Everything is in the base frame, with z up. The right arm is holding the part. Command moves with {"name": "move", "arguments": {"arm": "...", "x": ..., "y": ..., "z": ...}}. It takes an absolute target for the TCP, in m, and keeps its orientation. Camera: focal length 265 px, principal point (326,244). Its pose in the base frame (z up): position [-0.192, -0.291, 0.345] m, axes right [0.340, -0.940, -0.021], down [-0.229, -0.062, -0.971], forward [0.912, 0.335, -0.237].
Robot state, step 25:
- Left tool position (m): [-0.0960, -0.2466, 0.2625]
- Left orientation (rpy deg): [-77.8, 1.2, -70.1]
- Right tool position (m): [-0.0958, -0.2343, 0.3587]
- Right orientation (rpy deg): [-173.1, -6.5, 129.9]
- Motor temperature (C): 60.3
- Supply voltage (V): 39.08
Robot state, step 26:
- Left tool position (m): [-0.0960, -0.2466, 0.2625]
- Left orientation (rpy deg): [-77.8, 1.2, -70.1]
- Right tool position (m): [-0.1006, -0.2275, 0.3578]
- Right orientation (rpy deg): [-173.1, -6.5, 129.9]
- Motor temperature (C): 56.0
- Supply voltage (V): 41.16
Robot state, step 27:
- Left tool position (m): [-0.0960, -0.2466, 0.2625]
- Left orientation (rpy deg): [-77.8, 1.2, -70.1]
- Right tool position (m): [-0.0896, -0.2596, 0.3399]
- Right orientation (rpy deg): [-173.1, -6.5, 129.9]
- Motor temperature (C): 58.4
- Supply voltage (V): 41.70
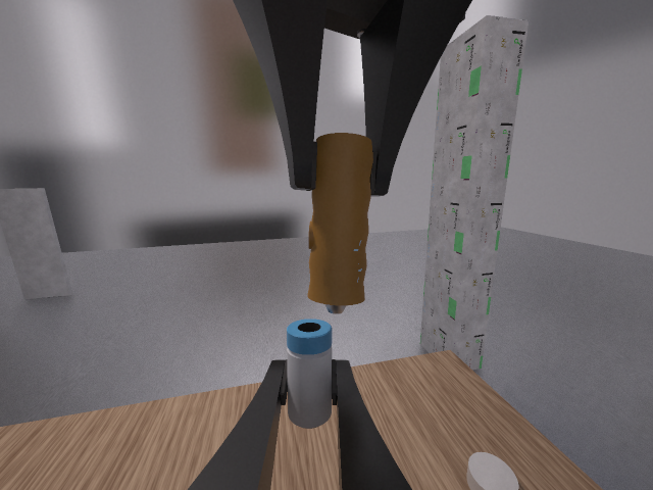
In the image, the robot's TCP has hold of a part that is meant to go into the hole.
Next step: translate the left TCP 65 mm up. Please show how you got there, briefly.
Now at [-0.0960, -0.2466, 0.2625]
Move by [0.0000, 0.0000, 0.0650]
x: -0.0960 + 0.0000 = -0.0960
y: -0.2466 + 0.0000 = -0.2466
z: 0.2625 + 0.0650 = 0.3275
=> {"name": "move", "arguments": {"arm": "left", "x": -0.0960, "y": -0.2466, "z": 0.3275}}

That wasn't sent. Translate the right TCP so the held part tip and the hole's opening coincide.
{"name": "move", "arguments": {"arm": "right", "x": -0.0917, "y": -0.2486, "z": 0.3319}}

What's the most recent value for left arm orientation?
[-77.8, 1.2, -70.1]
